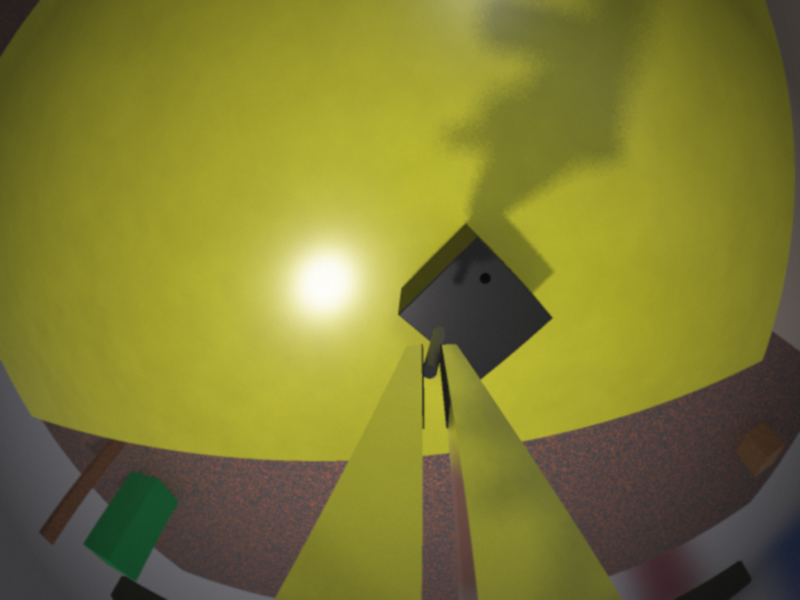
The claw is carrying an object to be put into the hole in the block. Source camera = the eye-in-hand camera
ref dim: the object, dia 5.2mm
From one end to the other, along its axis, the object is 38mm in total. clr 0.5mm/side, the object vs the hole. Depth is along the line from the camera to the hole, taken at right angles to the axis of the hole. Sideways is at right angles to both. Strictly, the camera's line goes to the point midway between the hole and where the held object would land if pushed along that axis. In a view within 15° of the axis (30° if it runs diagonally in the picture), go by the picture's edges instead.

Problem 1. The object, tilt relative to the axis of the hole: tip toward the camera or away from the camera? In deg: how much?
10 degrees away
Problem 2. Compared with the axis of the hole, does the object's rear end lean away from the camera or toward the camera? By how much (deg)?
10 degrees toward
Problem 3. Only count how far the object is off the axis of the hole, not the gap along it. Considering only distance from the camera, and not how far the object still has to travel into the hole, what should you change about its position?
Move it closer to the camera
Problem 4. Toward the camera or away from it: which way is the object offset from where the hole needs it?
Away
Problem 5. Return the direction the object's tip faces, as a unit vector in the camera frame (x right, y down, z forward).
[0.20, -0.25, 0.95]
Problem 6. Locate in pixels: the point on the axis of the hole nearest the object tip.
(499, 303)
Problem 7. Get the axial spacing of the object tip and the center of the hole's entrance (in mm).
33
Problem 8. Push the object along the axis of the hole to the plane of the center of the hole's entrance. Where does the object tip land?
(435, 302)
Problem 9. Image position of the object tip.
(439, 332)
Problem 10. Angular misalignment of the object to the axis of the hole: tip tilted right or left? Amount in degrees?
5 degrees right
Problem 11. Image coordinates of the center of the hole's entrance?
(485, 278)
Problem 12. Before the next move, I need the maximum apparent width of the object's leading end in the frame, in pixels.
12
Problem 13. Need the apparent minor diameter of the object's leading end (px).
11
